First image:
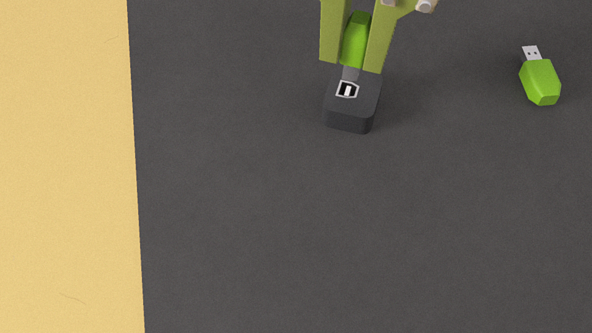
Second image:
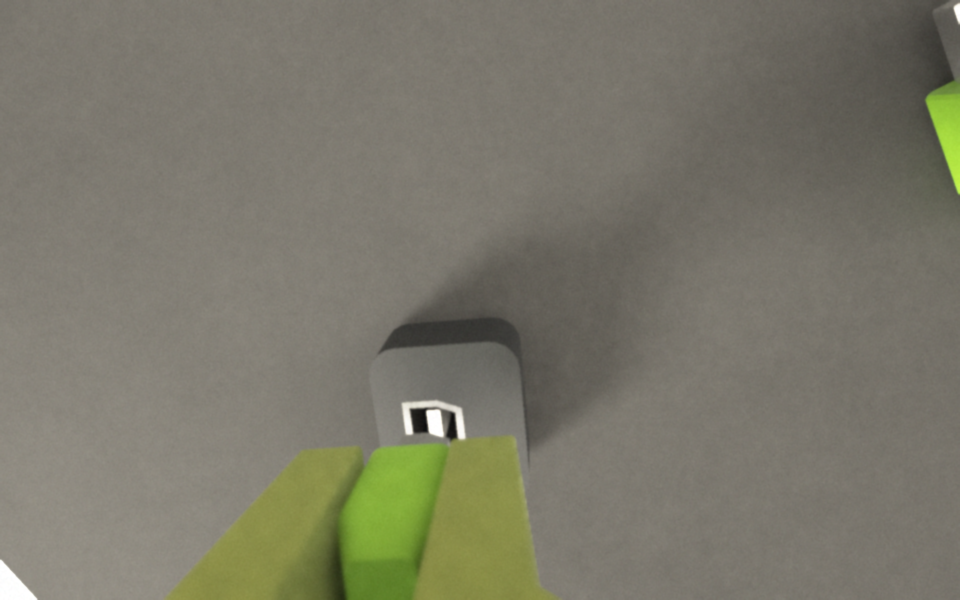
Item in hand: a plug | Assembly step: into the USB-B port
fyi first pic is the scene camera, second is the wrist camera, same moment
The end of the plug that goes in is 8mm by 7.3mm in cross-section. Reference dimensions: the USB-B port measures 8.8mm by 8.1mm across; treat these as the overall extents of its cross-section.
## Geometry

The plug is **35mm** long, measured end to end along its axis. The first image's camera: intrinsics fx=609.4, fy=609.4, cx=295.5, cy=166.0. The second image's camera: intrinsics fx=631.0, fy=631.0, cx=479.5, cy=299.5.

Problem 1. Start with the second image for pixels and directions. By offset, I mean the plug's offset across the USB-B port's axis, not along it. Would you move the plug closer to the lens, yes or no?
No
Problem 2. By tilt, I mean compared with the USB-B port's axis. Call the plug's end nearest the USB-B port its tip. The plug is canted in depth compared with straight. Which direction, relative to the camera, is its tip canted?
Away from the camera
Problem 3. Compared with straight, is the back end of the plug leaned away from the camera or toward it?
Toward the camera
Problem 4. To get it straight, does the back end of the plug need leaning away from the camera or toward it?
Away from the camera
